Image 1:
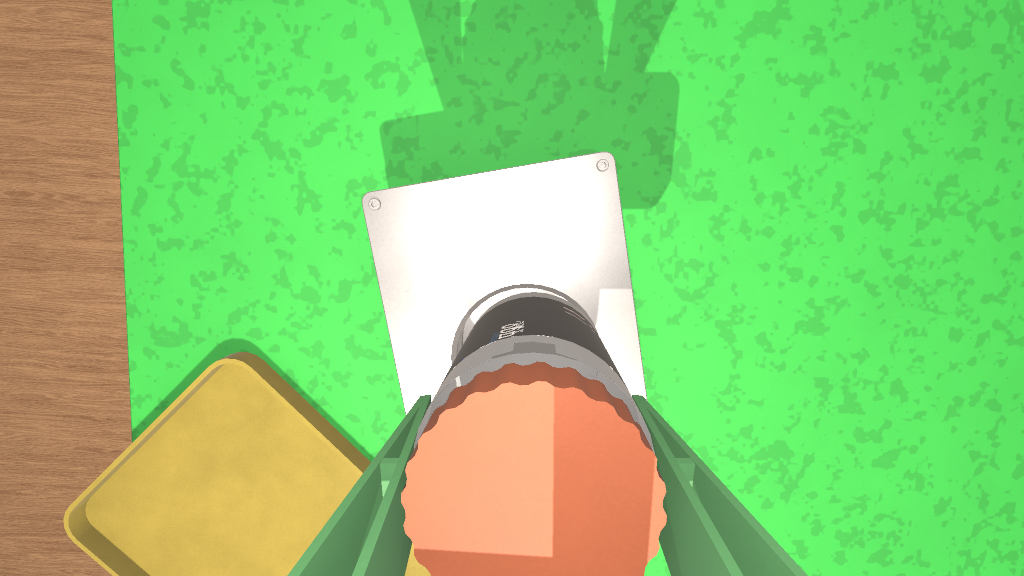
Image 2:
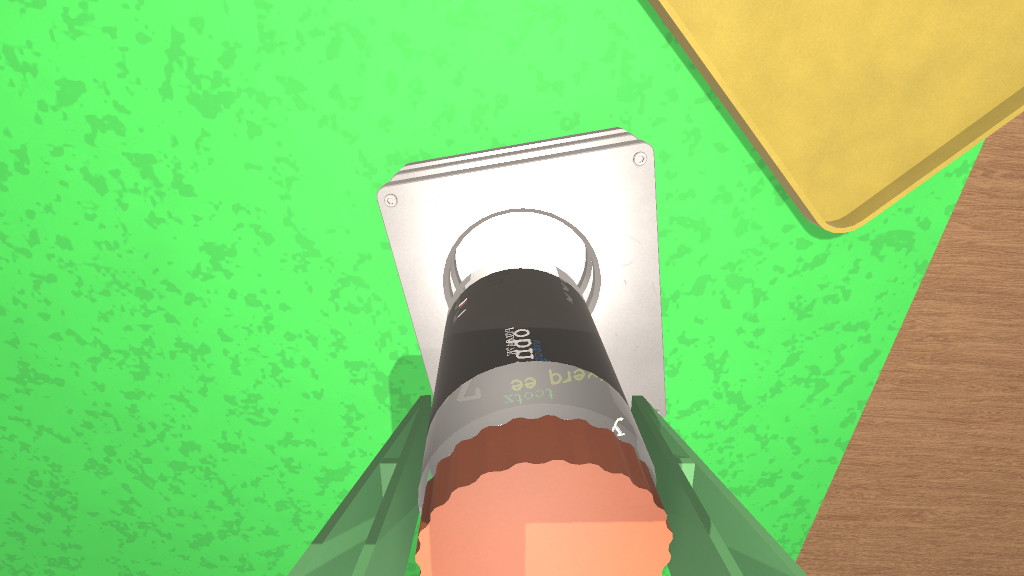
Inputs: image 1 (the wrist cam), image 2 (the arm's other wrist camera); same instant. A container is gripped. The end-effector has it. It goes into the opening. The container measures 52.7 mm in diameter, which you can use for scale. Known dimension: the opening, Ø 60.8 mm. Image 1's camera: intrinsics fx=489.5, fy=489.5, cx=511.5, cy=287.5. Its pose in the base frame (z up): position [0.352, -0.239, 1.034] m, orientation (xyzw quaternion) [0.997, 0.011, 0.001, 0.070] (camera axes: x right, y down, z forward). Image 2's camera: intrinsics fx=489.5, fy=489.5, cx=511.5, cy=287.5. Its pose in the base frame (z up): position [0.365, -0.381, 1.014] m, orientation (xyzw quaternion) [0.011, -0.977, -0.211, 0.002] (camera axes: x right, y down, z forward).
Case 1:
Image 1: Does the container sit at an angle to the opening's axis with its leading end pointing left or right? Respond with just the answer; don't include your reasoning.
Right
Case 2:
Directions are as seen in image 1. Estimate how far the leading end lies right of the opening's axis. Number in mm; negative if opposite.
2.7
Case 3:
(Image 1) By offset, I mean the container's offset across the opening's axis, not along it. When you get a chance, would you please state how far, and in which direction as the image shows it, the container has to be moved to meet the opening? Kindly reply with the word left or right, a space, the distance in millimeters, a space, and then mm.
left 2.7 mm
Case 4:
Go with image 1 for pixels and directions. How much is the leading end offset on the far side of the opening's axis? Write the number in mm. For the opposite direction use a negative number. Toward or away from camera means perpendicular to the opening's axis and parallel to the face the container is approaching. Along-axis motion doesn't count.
-5.4
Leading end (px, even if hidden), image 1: [533, 358]
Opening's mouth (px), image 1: [526, 358]
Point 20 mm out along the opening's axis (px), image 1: [528, 373]
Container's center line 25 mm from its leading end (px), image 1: [533, 379]
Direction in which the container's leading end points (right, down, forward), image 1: [0.04, -0.14, 0.99]
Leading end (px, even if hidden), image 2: [517, 319]
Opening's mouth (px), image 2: [521, 285]
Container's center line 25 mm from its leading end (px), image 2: [521, 355]
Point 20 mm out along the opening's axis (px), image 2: [522, 307]
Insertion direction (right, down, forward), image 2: [0.00, -0.41, 0.91]
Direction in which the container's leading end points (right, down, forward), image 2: [-0.04, -0.41, 0.91]
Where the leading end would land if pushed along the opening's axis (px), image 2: [516, 297]
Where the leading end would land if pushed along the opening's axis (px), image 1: [531, 345]
